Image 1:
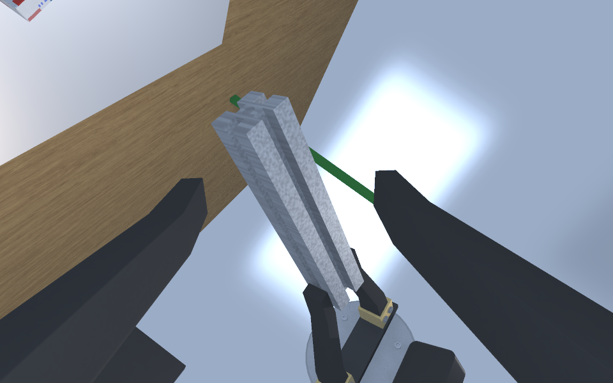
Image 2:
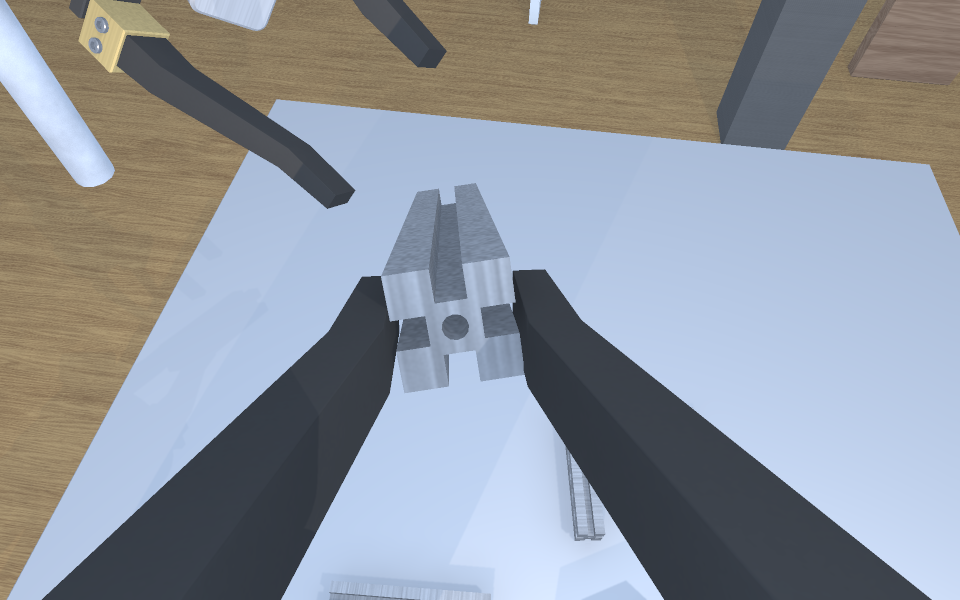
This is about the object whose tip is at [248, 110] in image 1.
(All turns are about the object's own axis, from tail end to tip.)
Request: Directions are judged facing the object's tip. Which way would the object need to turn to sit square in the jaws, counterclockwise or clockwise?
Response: counterclockwise
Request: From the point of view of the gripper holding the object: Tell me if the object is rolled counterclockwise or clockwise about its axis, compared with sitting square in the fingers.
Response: counterclockwise
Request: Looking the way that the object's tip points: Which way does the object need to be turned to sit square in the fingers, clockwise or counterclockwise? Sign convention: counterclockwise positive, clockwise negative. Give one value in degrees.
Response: -7
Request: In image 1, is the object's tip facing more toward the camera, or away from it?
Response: toward
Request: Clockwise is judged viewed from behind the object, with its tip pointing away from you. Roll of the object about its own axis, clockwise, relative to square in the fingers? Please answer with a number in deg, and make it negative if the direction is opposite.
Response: -7
